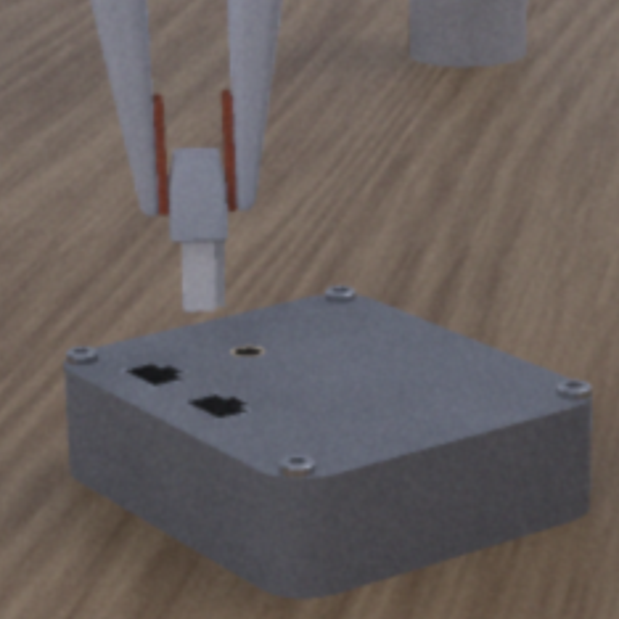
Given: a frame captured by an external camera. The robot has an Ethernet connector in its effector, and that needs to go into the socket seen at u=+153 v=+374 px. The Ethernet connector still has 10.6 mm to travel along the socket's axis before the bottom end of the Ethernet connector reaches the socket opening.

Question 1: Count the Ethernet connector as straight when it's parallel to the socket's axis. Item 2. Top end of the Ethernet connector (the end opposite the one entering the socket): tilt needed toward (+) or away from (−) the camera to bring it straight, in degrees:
5°

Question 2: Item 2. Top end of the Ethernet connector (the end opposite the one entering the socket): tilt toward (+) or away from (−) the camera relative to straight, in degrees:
-5°
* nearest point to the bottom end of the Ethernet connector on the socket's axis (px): (151, 326)
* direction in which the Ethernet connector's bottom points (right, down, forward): [0.02, 0.96, 0.27]
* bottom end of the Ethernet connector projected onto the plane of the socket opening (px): (200, 353)

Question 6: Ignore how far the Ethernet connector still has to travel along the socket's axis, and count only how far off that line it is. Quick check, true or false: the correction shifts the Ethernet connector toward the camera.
True

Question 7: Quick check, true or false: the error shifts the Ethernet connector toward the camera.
False
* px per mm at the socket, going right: 4.9

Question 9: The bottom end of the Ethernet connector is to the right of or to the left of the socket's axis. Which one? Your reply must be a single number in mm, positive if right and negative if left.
10.0

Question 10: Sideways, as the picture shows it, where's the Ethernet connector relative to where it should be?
Too far right
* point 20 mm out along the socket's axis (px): (149, 282)
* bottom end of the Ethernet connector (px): (198, 305)

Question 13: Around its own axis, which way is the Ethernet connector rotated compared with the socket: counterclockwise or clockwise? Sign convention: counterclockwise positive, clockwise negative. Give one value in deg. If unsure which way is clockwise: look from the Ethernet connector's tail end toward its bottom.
-31
